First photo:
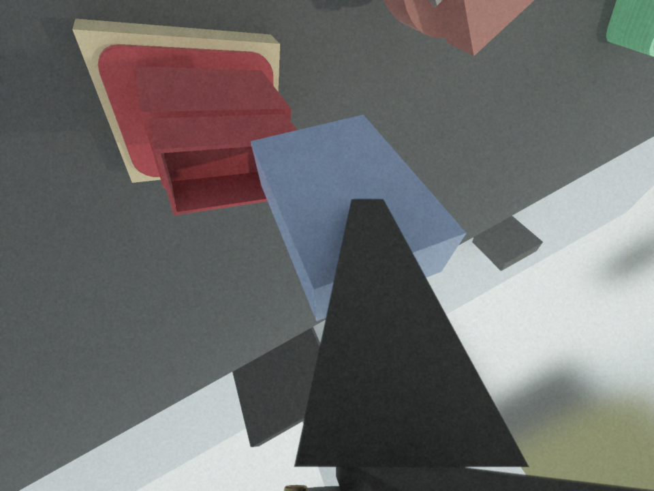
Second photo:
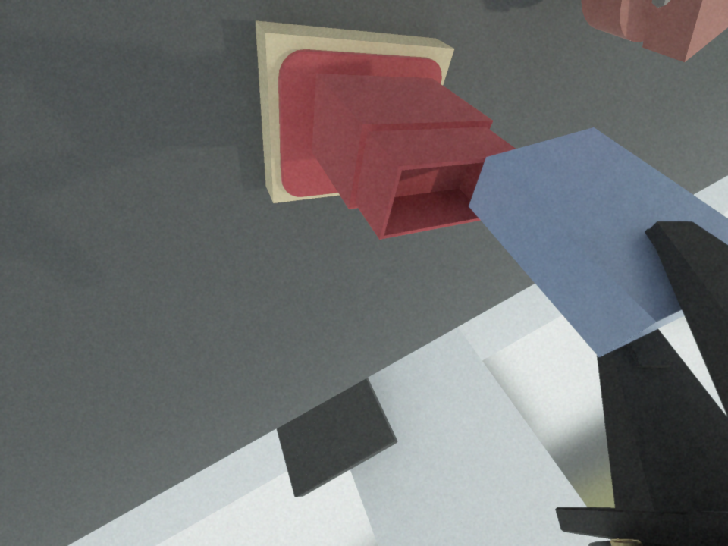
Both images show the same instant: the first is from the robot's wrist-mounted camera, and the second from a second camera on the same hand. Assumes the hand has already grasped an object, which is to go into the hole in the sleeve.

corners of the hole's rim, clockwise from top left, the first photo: [160, 153], [300, 142], [294, 194], [177, 212]
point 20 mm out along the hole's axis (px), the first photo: [255, 216]
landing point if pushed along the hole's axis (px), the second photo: [523, 163]
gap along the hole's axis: 2.5 mm
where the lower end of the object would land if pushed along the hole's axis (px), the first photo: [307, 147]
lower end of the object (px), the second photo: [529, 168]
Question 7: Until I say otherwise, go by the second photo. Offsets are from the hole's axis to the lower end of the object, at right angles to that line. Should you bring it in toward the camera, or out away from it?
In toward the camera
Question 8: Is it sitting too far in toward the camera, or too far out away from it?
Too far out away from it
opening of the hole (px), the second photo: [451, 197]
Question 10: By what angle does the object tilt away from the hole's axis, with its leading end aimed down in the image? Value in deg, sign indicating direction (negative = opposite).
-4
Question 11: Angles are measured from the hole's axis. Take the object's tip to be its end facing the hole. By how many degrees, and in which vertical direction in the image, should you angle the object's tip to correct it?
4° down
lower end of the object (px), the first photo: [310, 151]
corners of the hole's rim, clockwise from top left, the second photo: [401, 170], [519, 158], [487, 216], [383, 235]
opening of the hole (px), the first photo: [238, 177]
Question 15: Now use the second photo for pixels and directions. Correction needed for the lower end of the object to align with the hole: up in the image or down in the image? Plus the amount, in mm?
down, 19.9 mm
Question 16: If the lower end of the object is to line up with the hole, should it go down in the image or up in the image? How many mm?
down, 19.9 mm
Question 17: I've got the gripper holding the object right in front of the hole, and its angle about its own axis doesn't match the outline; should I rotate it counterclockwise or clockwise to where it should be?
Rotate it 12° clockwise.
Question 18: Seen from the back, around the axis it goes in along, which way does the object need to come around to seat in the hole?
Clockwise
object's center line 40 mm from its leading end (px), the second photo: [638, 265]
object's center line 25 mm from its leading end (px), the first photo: [340, 200]
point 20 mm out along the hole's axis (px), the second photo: [494, 241]
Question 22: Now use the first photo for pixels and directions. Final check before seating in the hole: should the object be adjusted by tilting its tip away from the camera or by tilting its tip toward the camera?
It should be adjusted by tilting its tip 2° away from the camera.
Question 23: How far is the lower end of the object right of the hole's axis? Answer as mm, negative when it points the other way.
25.4
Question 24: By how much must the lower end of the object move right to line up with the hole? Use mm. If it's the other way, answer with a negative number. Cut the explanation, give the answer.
-25.4
